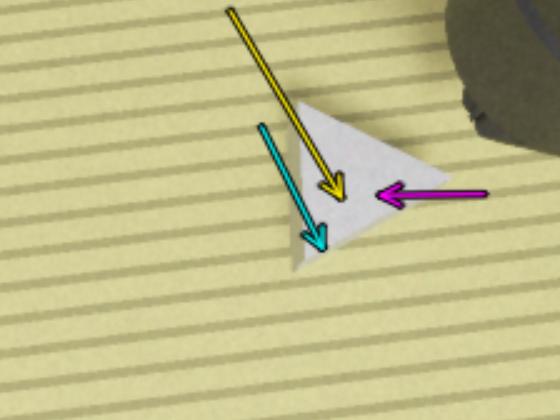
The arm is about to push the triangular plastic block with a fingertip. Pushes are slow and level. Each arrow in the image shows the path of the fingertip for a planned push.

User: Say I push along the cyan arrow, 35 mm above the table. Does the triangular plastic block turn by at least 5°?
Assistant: Yes
